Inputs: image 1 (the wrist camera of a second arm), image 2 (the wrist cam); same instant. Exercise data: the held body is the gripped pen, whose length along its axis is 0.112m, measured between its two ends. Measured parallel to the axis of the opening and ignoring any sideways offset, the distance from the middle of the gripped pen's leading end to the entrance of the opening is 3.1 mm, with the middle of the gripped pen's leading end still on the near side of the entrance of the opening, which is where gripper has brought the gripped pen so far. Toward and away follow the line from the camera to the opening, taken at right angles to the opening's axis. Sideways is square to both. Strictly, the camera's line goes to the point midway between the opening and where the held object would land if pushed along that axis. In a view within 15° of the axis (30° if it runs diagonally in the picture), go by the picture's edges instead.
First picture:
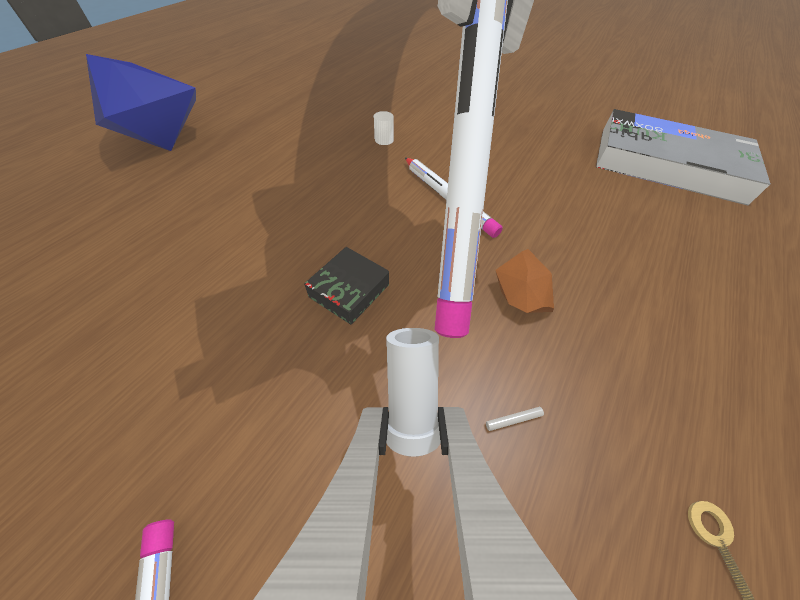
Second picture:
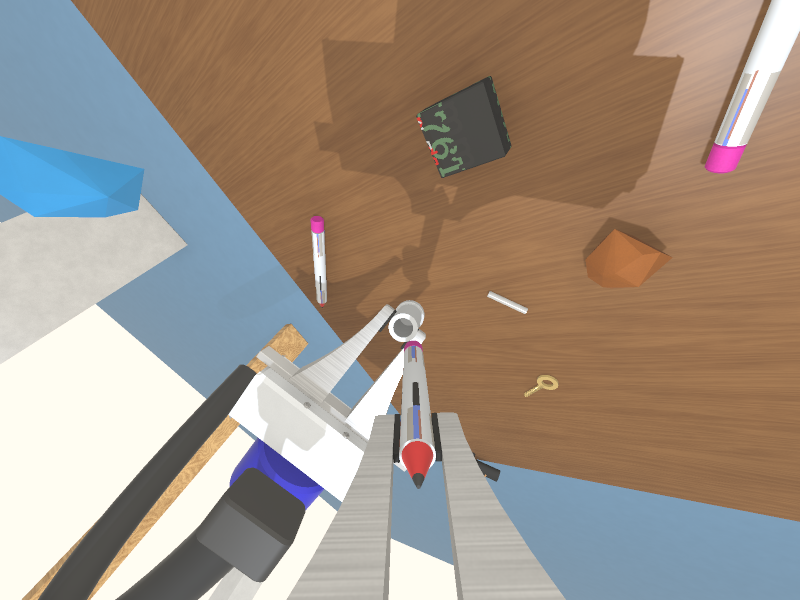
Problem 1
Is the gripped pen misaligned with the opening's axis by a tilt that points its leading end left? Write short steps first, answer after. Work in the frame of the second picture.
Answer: Leading end at (413, 348)
50 mm back along its center line: (414, 384)
If it were straight, that would be at (402, 383)
The difference has a component of 11.6 px right
At about 2.36 px/mm, that's 11.6 / 2.36 = 4.9 mm
Its tail end leans asin(4.9 / 50) = 6° that way, so its leading end points left
Answer: Yes
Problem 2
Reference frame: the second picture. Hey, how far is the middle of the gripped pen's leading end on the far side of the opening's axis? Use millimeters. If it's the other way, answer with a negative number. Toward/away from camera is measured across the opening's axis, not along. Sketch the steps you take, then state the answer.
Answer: The second picture: leading end at (413, 348), opening at (403, 327)
The first picture: leading end at (451, 333), opening at (412, 336)
Let g be the gap along the axis, d the offset away from the second picture's camera, and s the offset to the right in the second picture
s ≈ 9.8 mm
In the second picture it looks 7.9 mm out along the axis: 0.27 g + 0.96 d - 0.09 s = 7.9
In the first picture it looks 0.9 mm out along the axis: 0.93 g - 0.36 d + 0.11 s = 0.9
Solving: g = 3.0 mm, d = 8.3 mm
Answer: 8.3
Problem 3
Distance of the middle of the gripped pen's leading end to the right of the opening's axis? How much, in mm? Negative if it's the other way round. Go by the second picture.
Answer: 9.8
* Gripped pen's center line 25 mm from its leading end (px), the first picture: (459, 251)
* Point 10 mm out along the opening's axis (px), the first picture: (412, 307)
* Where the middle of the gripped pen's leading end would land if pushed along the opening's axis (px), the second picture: (413, 347)
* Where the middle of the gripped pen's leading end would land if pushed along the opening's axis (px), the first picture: (450, 342)
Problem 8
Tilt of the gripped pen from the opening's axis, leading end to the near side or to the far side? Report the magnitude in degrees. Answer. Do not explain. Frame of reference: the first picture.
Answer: 4 deg to the near side
